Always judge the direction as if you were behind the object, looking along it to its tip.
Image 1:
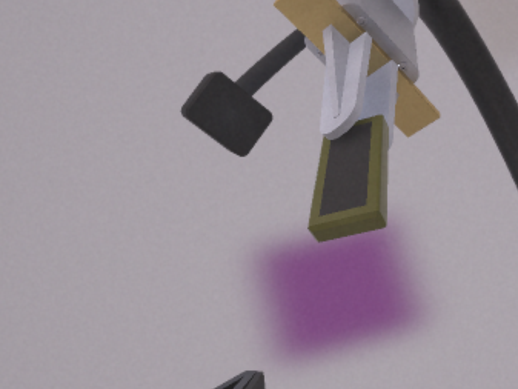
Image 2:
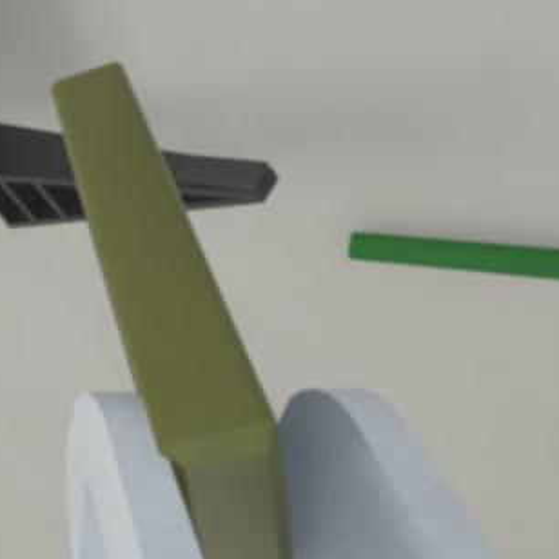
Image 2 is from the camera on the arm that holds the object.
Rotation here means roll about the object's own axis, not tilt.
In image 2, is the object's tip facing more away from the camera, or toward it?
away
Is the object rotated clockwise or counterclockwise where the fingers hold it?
counterclockwise
